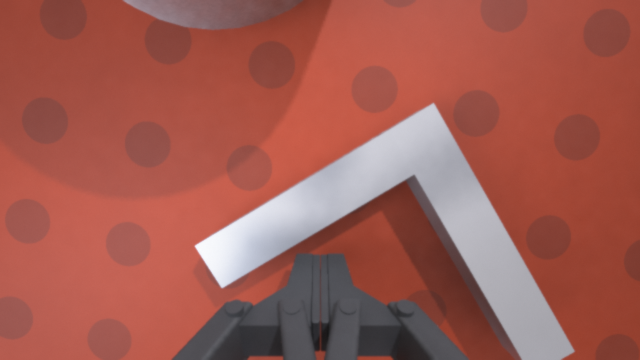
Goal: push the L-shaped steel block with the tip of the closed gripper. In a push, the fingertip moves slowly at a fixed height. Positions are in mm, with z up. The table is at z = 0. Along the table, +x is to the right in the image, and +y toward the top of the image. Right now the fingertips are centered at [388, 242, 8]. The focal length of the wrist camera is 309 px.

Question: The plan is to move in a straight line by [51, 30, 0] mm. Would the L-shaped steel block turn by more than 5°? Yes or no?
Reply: No

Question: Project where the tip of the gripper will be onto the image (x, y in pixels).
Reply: [468, 180]

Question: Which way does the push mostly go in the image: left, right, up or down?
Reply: right
